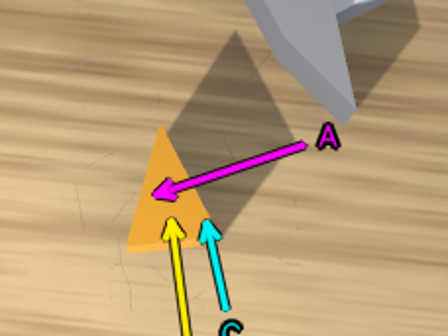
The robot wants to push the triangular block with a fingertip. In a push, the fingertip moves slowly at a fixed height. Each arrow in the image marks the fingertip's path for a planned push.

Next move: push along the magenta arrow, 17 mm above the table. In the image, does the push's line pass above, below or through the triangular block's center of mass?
Above it

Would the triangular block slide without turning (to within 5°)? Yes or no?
No
